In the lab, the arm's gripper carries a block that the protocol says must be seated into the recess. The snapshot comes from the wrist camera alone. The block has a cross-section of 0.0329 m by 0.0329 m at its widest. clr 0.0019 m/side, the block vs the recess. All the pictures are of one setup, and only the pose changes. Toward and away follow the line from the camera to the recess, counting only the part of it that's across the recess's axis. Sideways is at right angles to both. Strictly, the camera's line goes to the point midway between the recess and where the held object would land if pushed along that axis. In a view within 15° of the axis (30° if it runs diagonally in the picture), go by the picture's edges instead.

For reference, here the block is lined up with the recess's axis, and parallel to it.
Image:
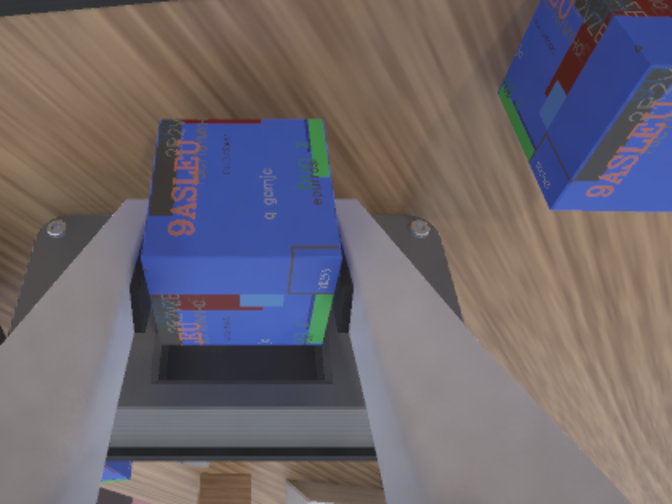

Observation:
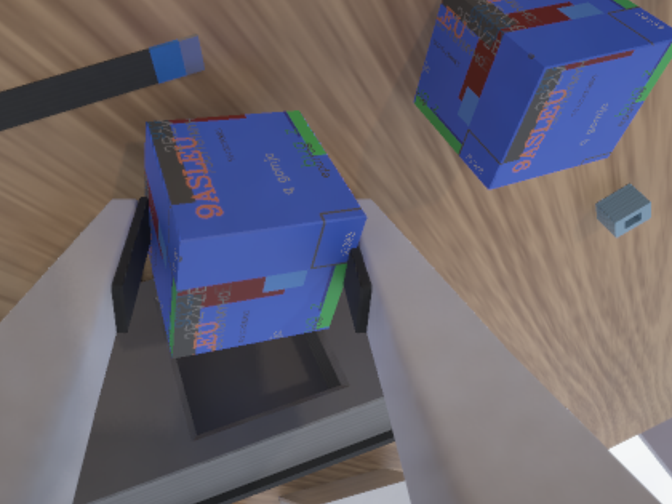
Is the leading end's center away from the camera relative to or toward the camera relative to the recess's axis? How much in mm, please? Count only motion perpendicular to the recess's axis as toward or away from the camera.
toward, 1.0 mm

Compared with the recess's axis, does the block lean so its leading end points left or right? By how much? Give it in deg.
left, 8°

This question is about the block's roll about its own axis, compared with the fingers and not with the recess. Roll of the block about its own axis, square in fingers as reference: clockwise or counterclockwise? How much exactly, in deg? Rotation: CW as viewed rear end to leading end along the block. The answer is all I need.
counterclockwise, 17°

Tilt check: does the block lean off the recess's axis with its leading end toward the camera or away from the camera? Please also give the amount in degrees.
toward, 6°

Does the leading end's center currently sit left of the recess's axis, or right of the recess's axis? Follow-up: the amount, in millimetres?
left, 3.0 mm

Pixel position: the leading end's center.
(231, 280)

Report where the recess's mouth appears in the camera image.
(246, 339)

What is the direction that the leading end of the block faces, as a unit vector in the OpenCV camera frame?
[-0.11, 0.77, 0.63]

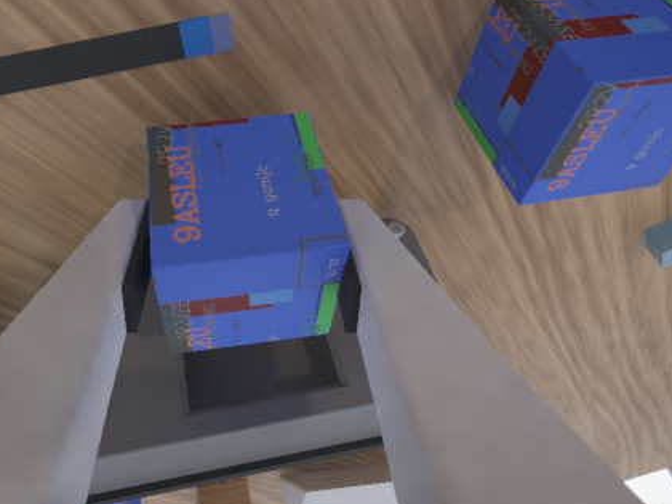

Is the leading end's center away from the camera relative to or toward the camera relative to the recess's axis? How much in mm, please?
toward, 0.4 mm

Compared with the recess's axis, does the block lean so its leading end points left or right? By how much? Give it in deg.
0°

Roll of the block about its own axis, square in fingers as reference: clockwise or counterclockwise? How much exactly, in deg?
counterclockwise, 8°

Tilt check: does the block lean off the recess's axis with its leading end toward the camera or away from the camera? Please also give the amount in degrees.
0°

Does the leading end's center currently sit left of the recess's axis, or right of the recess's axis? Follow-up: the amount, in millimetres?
left, 2.9 mm

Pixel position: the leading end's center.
(239, 275)

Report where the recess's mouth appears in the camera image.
(251, 324)

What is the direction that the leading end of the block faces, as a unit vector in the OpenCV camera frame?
[0.00, 0.66, 0.75]

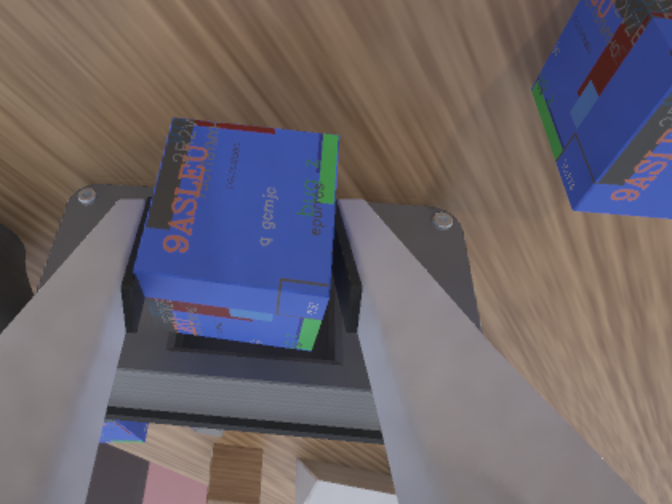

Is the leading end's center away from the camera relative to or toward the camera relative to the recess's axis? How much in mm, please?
toward, 3.4 mm

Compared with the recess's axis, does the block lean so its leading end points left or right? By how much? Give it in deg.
0°

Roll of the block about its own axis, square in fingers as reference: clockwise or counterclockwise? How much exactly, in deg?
clockwise, 8°

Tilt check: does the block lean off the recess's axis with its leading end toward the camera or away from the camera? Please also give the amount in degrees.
away, 7°

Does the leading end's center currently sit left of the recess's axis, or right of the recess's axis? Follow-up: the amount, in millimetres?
left, 3.6 mm

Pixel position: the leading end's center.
(244, 269)

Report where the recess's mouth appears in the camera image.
(259, 278)

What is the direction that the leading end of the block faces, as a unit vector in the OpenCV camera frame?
[0.01, 0.54, 0.84]

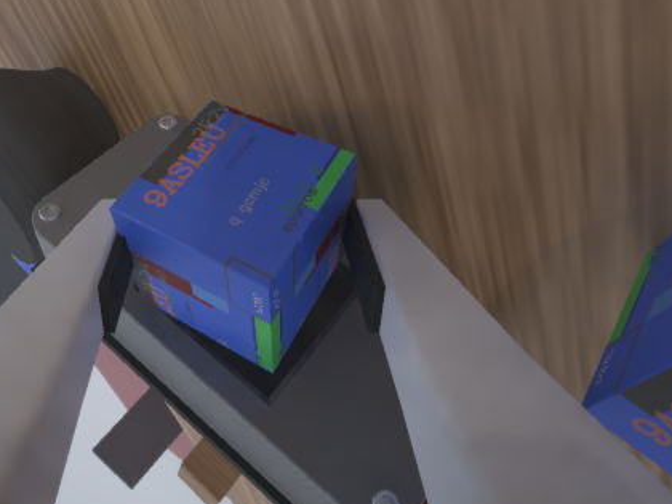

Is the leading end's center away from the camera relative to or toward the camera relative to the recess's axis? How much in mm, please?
toward, 1.3 mm

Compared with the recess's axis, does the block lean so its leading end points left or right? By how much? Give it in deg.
right, 8°

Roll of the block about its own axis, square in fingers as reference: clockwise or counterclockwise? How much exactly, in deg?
clockwise, 32°

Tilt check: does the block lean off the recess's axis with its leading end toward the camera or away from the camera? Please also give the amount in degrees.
toward, 3°

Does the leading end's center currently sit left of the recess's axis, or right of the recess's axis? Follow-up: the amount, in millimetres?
left, 2.4 mm

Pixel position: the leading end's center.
(245, 275)

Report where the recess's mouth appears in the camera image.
(255, 280)

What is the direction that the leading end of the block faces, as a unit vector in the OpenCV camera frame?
[0.06, 0.67, 0.74]

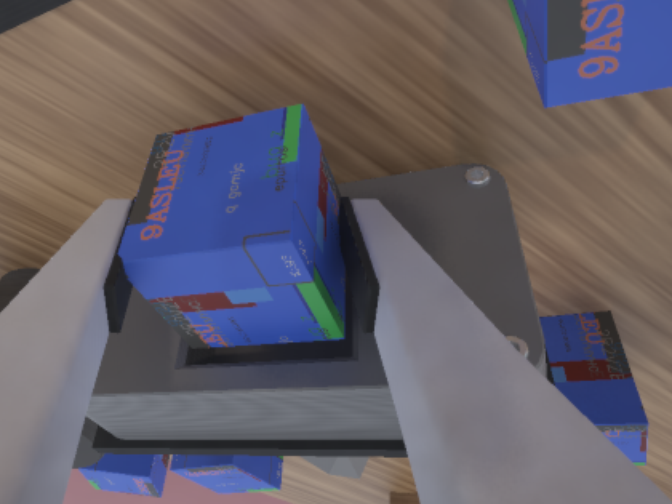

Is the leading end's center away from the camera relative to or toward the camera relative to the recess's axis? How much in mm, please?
toward, 0.7 mm

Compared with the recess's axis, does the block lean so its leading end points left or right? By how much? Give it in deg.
0°

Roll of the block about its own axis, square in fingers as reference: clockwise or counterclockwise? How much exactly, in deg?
clockwise, 8°

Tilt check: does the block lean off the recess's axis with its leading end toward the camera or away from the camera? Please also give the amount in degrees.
0°

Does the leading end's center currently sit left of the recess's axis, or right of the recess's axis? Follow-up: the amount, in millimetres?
right, 1.0 mm

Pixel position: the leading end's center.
(272, 275)

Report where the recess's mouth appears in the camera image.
(270, 280)

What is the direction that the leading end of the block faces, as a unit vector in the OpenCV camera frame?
[0.37, 0.66, 0.65]

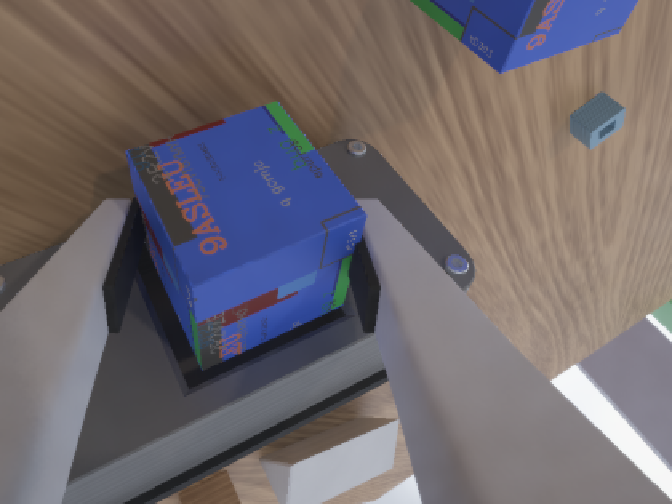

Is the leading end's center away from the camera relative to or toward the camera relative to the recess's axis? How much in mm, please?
away, 0.4 mm

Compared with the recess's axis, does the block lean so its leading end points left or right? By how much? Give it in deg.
0°

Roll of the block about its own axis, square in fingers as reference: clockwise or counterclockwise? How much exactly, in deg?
counterclockwise, 26°

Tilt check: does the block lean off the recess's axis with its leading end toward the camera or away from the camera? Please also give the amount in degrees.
0°

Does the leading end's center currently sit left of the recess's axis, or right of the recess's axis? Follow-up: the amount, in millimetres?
right, 1.7 mm

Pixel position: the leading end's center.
(240, 275)

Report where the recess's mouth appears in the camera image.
(232, 277)

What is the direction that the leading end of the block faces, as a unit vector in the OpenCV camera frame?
[0.00, 0.66, 0.75]

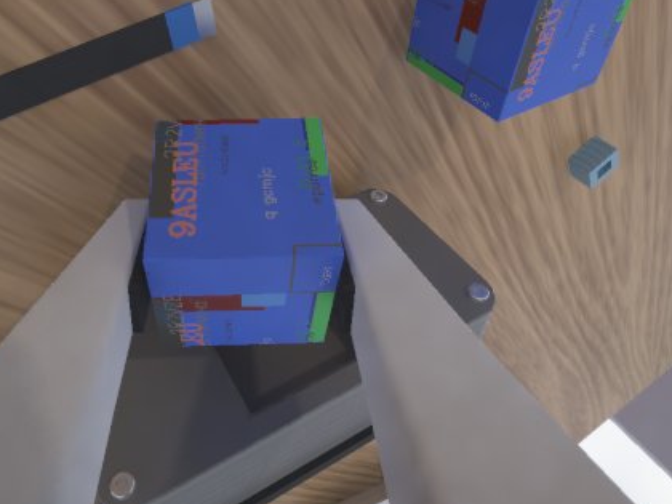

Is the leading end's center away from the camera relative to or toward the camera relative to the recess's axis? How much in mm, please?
toward, 3.6 mm

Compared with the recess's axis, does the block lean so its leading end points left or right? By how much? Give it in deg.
left, 3°

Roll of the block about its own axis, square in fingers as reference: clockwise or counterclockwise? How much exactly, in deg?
counterclockwise, 2°

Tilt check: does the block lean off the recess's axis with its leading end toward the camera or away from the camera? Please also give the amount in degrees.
away, 7°

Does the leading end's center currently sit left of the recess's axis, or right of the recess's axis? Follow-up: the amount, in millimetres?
left, 8.9 mm

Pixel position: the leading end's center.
(241, 275)

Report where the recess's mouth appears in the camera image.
(280, 314)

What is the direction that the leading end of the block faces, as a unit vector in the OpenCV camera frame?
[0.00, 0.66, 0.75]
